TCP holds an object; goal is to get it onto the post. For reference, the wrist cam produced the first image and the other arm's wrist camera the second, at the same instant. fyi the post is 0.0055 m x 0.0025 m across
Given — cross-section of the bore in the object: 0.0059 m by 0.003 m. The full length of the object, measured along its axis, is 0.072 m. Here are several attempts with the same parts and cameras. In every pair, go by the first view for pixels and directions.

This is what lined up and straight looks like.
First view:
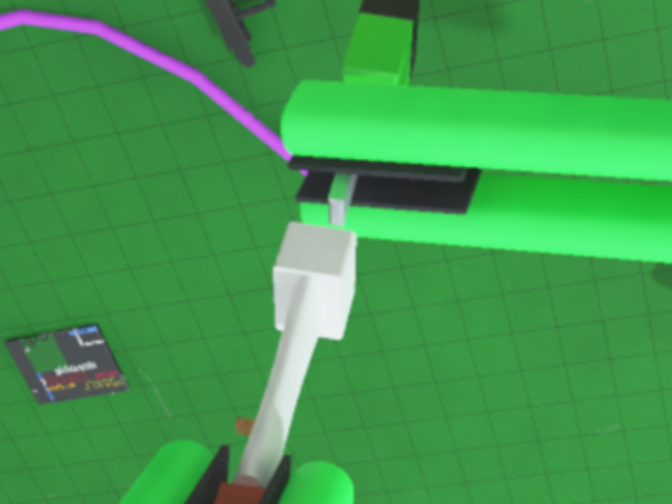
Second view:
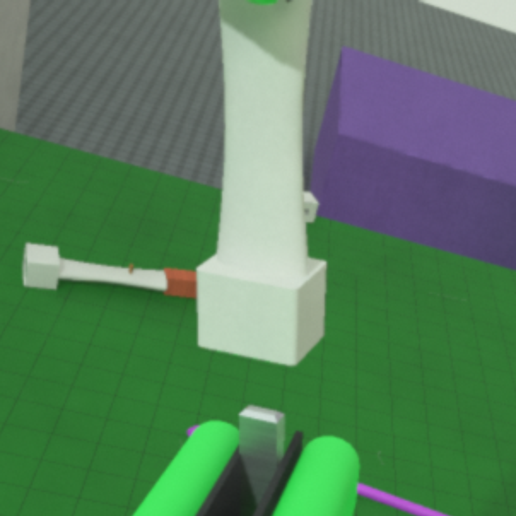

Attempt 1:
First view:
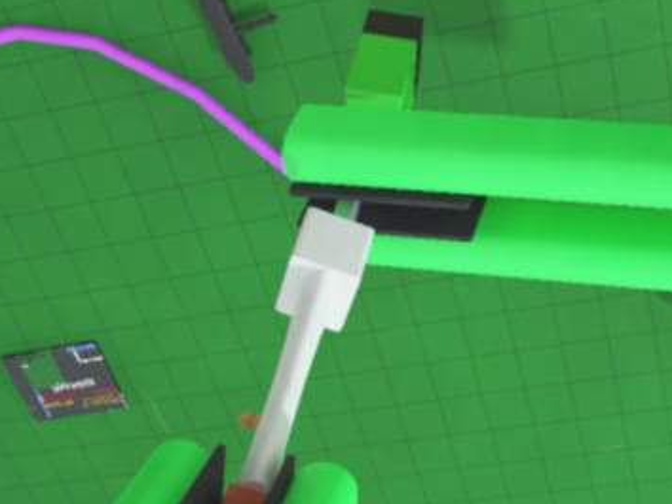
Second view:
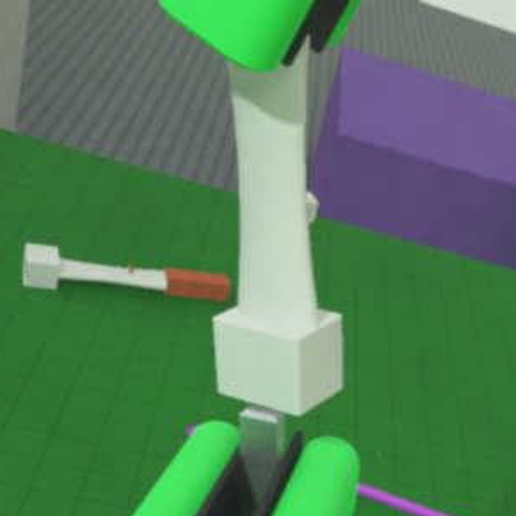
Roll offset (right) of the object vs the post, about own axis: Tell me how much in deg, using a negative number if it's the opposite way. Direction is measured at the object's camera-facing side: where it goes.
+14
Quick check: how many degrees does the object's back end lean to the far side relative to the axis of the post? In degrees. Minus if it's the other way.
+4
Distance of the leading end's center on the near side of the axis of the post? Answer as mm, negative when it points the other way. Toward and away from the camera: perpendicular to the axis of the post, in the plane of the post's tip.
+2.6
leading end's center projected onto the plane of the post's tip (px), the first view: (336, 230)

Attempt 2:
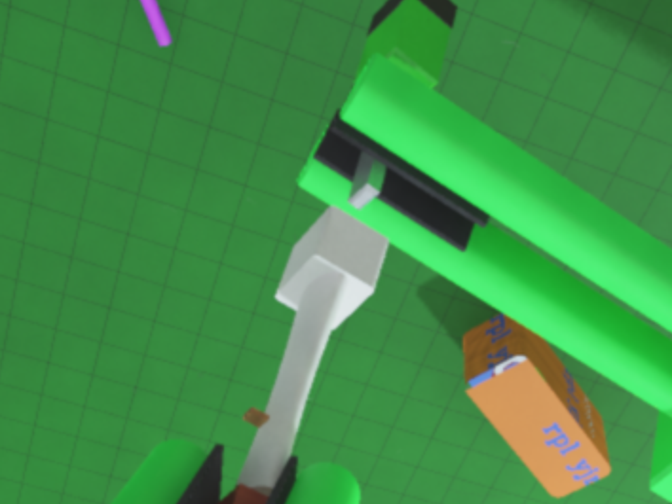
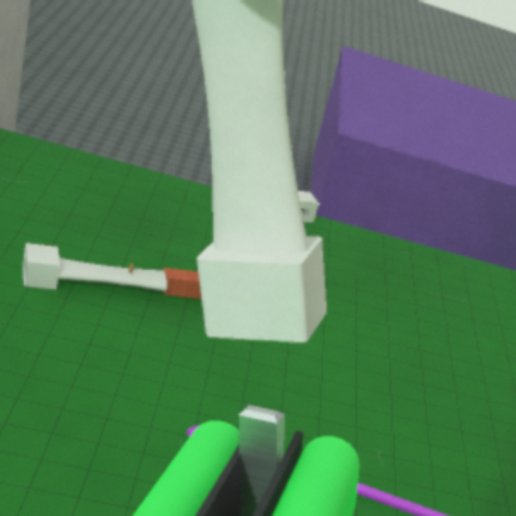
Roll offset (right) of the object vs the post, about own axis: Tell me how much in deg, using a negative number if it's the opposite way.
-6
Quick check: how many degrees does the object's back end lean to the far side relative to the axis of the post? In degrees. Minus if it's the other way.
+5
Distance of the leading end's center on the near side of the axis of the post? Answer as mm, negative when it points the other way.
+0.8
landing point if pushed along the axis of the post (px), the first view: (355, 193)

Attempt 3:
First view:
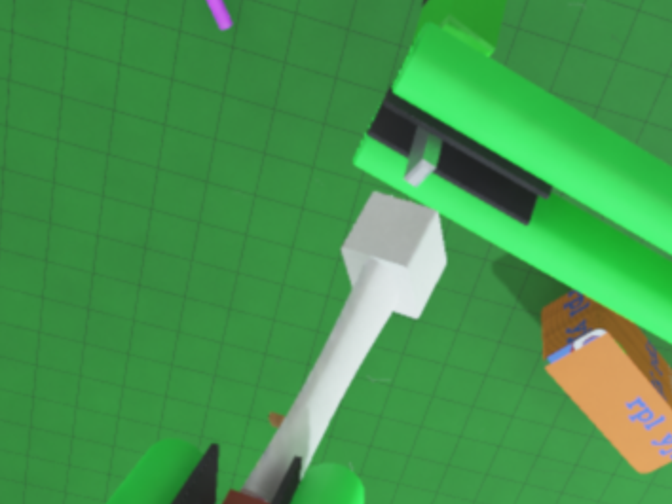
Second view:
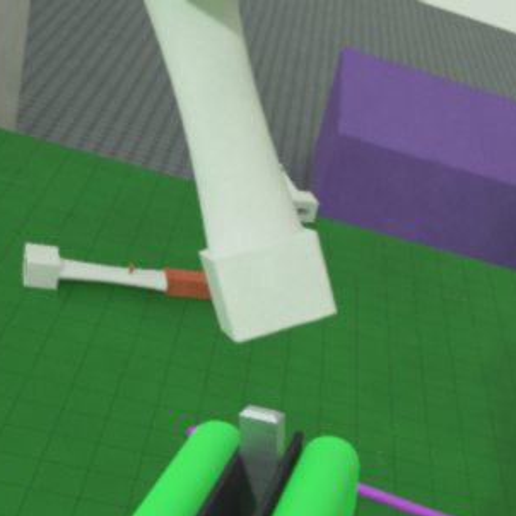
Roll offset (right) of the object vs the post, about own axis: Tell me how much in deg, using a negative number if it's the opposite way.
-38
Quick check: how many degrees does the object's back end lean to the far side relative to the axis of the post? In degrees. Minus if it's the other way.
+16
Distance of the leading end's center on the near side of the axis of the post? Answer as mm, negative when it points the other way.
+2.1
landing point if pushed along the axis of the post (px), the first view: (426, 167)

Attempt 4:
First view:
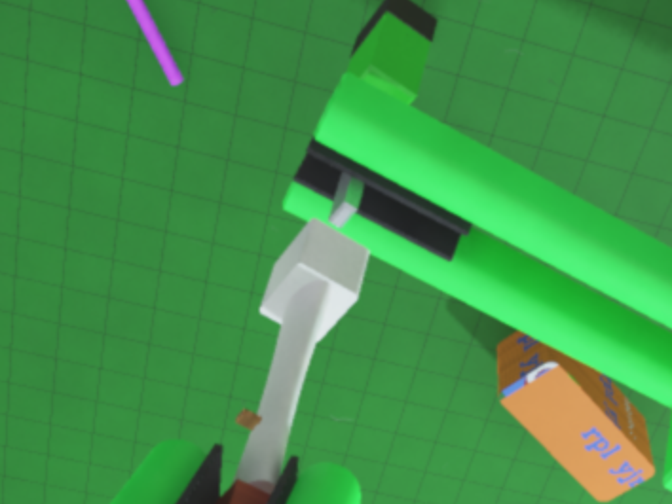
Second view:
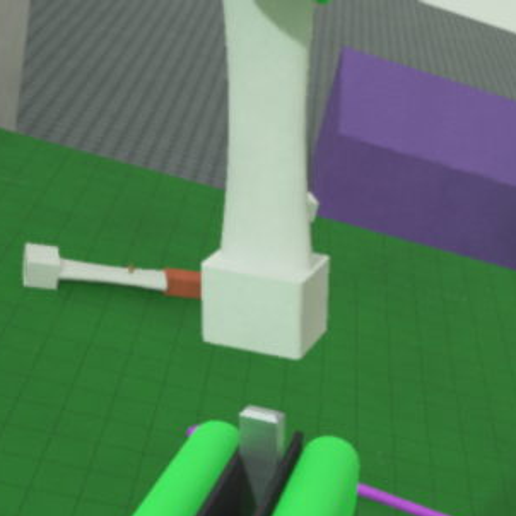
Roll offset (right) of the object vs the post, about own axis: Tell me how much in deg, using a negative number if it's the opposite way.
-1
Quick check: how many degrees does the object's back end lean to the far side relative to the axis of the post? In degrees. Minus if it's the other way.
0
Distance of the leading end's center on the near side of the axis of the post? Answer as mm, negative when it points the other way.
+0.4
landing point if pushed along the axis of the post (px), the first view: (334, 213)
